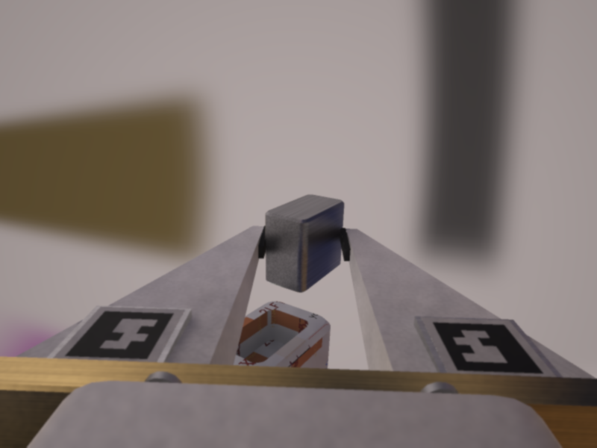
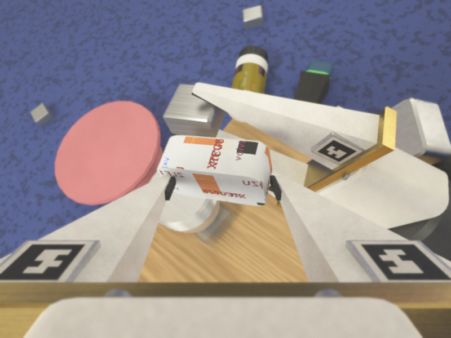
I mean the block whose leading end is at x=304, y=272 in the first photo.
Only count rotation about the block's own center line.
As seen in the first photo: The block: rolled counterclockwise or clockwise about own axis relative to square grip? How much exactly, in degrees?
31° clockwise
